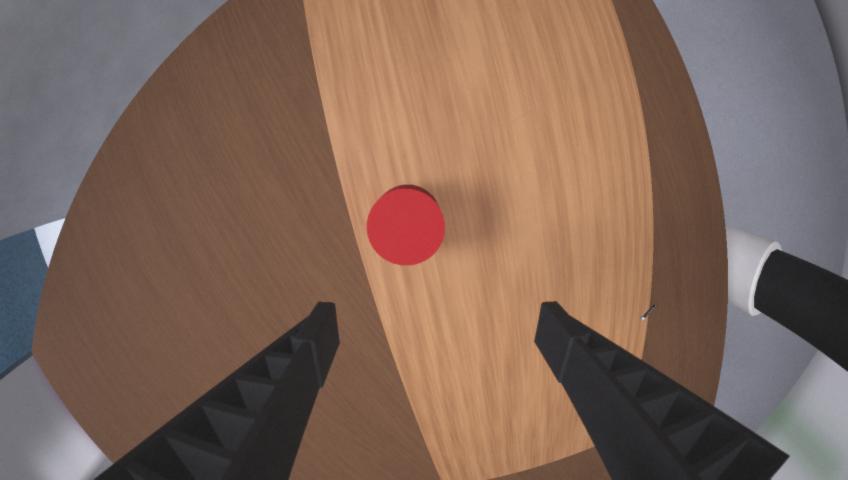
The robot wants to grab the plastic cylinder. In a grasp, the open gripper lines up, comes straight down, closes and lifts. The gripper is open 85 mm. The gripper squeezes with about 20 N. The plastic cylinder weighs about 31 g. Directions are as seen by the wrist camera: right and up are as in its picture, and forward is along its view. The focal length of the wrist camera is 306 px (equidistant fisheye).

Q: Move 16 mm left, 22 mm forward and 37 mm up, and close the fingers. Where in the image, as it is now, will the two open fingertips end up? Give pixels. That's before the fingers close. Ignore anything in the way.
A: [316, 236] and [492, 237]

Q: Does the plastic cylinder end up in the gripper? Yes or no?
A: No

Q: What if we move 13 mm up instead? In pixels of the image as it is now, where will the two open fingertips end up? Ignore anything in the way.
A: [336, 294] and [538, 294]

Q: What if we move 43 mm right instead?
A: [440, 326] and [616, 315]

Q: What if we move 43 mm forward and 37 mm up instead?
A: [358, 236] and [511, 238]
